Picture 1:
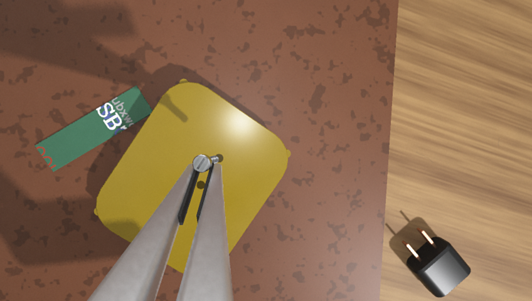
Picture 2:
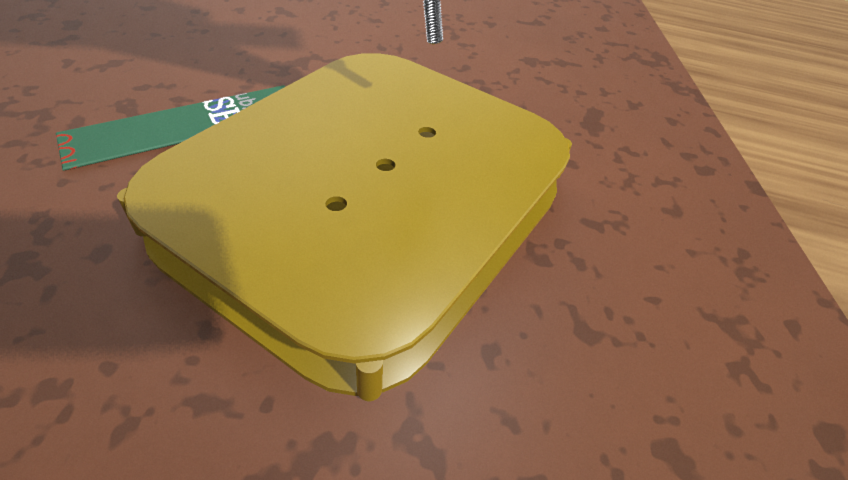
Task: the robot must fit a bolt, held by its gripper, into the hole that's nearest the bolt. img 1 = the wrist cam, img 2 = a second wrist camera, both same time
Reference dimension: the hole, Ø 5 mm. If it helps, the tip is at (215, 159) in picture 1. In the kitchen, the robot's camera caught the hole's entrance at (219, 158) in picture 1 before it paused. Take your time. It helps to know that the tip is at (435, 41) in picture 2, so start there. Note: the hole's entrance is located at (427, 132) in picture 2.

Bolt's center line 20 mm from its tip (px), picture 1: (202, 163)
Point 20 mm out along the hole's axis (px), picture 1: (216, 162)
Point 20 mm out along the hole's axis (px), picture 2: (434, 63)
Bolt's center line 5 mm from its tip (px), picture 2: (433, 19)
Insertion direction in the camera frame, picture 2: [-0.08, 0.67, 0.74]
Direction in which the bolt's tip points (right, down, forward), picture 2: [0.09, 0.70, 0.71]
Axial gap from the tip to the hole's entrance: 25 mm
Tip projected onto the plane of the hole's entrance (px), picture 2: (426, 127)
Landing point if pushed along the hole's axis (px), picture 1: (218, 154)

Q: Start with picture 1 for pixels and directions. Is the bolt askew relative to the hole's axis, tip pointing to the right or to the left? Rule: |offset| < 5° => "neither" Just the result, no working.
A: Right

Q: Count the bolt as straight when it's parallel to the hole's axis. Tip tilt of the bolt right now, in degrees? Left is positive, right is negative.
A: -10°

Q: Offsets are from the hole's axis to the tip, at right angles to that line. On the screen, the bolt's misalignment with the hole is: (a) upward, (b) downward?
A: (a) upward

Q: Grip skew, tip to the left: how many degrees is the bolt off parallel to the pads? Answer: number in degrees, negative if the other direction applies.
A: -5
